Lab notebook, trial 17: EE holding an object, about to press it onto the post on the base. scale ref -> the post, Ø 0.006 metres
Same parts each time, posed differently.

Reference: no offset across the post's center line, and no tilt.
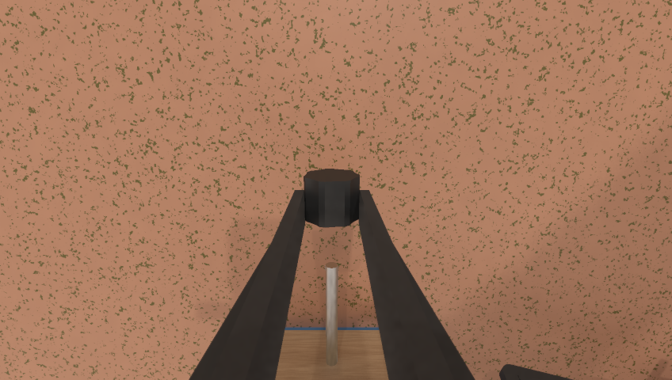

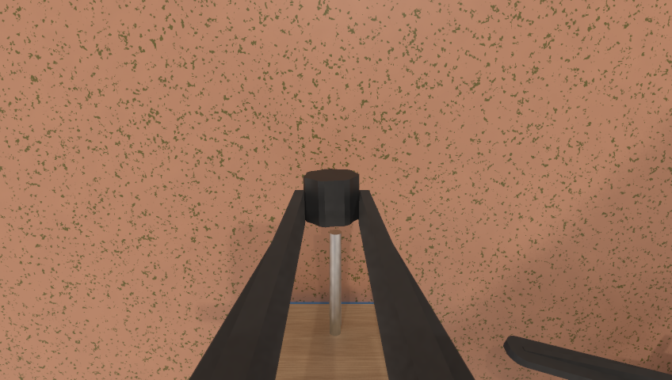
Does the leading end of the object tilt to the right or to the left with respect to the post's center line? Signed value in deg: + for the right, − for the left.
1
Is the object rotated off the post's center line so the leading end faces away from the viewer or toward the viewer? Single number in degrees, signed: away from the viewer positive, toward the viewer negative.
-1
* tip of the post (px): [335, 232]
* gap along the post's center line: 8.9 mm
